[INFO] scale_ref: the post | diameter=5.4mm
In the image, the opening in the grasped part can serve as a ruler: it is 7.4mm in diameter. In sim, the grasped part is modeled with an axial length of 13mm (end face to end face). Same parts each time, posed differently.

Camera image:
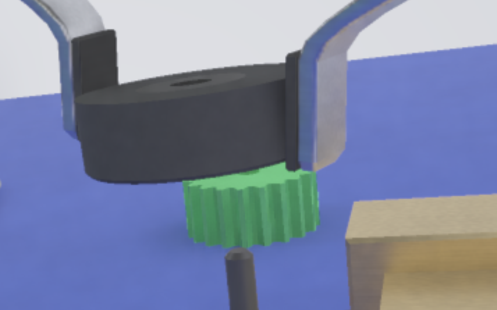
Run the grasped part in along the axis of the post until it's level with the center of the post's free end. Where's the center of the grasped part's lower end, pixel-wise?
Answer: (211, 265)

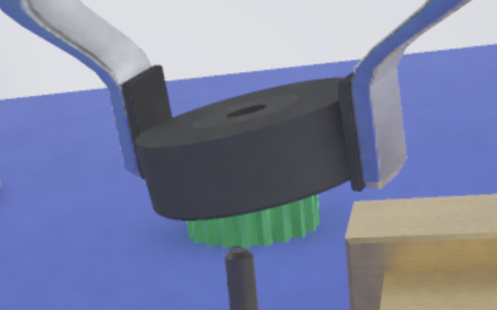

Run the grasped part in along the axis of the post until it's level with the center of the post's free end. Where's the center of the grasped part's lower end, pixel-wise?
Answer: (270, 253)

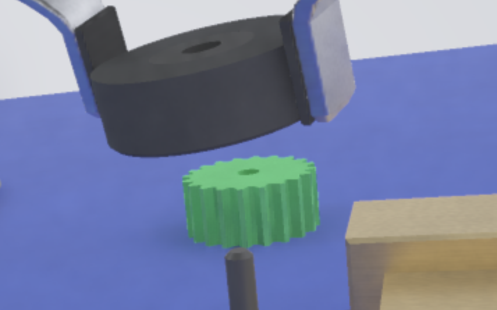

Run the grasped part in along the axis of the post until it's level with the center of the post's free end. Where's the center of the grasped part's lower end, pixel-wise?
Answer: (231, 249)

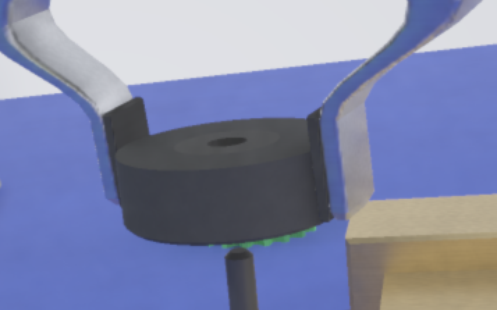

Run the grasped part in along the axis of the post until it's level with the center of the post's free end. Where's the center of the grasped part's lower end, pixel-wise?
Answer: (237, 250)

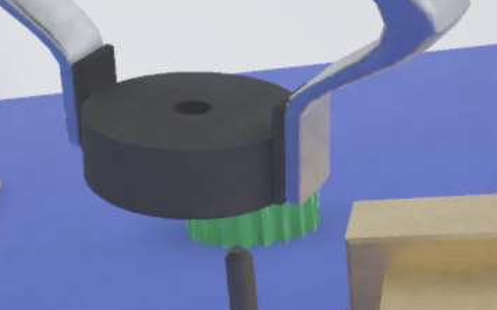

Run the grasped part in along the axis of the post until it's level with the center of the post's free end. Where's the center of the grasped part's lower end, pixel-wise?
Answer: (199, 243)

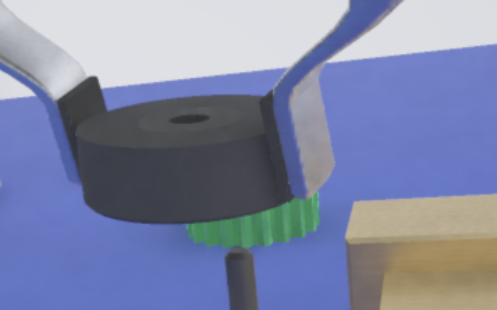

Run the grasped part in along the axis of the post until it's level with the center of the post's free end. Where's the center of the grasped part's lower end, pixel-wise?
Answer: (202, 256)

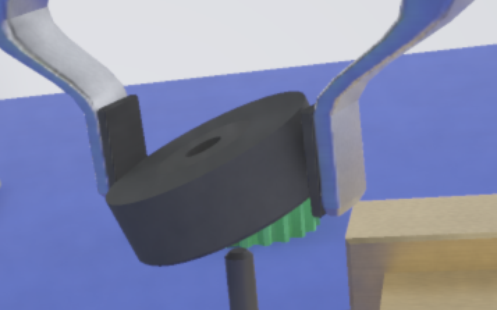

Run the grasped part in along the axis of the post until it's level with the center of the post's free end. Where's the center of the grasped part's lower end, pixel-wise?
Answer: (240, 248)

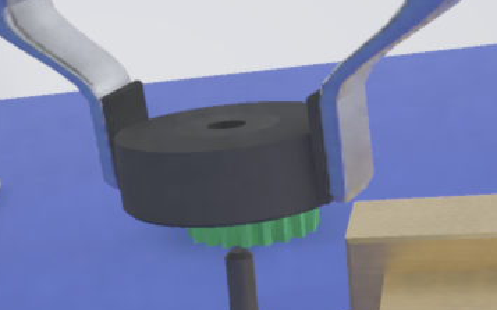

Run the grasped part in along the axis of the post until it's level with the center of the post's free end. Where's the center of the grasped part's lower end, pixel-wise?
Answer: (238, 250)
